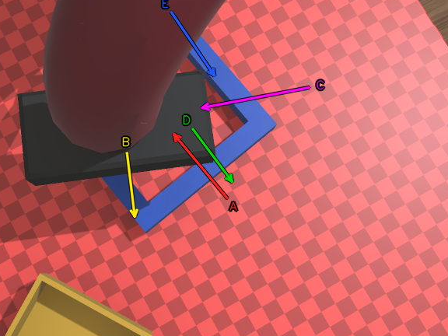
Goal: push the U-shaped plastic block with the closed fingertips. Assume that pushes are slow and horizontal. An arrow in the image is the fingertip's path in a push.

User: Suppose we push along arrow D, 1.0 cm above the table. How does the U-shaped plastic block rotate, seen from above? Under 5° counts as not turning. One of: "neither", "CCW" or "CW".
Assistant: CW
